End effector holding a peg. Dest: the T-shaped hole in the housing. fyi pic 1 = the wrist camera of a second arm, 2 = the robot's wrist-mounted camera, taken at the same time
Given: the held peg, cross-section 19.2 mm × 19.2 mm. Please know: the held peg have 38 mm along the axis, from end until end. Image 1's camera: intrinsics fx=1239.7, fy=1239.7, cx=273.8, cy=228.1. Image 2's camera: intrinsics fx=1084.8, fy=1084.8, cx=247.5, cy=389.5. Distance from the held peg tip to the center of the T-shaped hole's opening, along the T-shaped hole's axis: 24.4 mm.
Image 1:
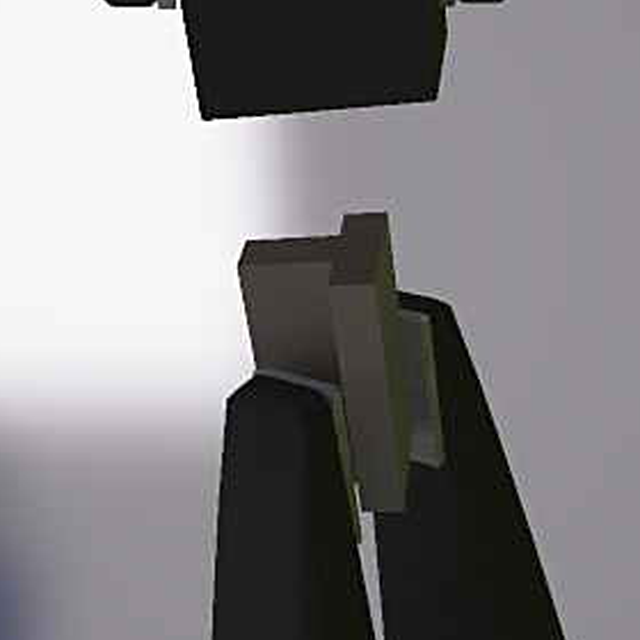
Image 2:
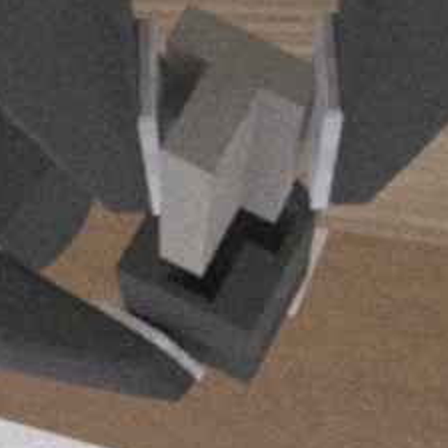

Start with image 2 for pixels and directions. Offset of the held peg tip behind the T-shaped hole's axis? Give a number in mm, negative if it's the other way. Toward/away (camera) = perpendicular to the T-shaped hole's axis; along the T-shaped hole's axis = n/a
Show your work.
Image 2: tip at (209, 214), T-shaped hole at (216, 237)
Image 1: tip at (310, 249), T-shaped hole at (332, 76)
Let g be the gap along the axis, d the offset away from image 2's camera, and s the offset to the right in image 2
s ≈ -1.1 mm
In image 2 it looks 3.6 mm out along the axis: 0.4 g + 0.92 d + 0.01 s = 3.6
In image 1 it looks 22.4 mm out along the axis: 0.96 g + 0.18 d - 0.22 s = 22.4
Solving: g = 24.3 mm, d = -6.7 mm
Answer: -6.7
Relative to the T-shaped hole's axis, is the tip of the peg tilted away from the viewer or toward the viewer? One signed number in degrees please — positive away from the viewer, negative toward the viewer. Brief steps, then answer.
If it were straight, the peg would be seen about 25° from end-on
It's seen about 22° from end-on
Its rear end leans 25 - 22 = 3° toward the viewer, so its tip points away from the viewer
Answer: 3
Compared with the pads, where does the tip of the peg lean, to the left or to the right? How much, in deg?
Left, 4°
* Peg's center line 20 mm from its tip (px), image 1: (329, 371)
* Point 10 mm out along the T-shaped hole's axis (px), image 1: (342, 152)
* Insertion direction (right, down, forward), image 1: [-0.14, -0.91, -0.39]
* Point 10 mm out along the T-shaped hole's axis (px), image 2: (215, 213)
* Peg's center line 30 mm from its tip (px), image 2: (219, 126)
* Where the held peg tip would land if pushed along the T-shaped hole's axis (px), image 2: (212, 272)
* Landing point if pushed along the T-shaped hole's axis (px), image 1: (284, 75)
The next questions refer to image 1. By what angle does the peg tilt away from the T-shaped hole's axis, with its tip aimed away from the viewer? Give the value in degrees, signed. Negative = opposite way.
-5
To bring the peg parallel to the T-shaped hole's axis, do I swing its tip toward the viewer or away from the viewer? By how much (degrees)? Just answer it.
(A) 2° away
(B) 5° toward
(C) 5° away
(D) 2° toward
C
